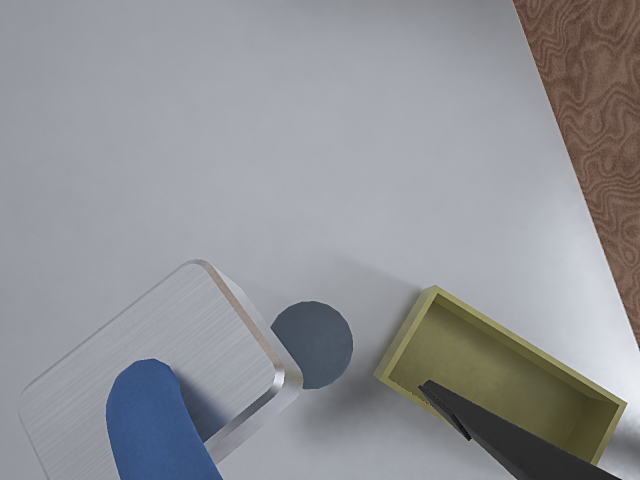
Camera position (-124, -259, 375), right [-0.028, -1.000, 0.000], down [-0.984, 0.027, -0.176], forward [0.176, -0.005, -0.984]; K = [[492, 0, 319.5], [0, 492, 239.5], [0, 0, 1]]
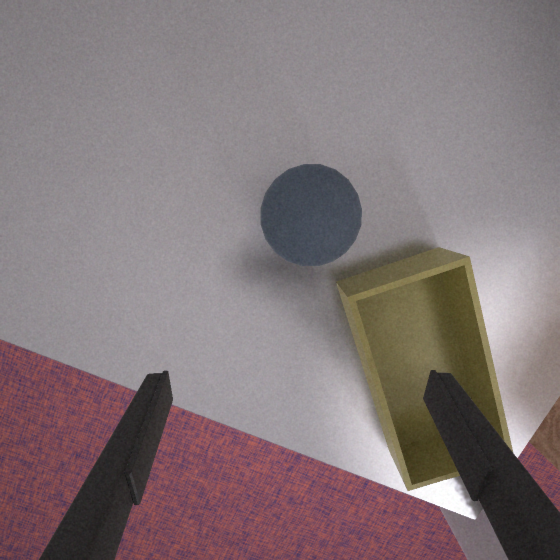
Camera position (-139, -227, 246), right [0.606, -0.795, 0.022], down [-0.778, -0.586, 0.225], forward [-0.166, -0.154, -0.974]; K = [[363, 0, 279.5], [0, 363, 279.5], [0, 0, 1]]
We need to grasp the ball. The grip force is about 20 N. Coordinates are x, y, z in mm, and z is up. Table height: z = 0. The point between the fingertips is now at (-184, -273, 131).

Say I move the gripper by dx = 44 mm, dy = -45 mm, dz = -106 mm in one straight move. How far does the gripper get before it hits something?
About 110 mm

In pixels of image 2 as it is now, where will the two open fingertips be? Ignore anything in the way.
(316, 287) and (456, 287)

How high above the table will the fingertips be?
25 mm
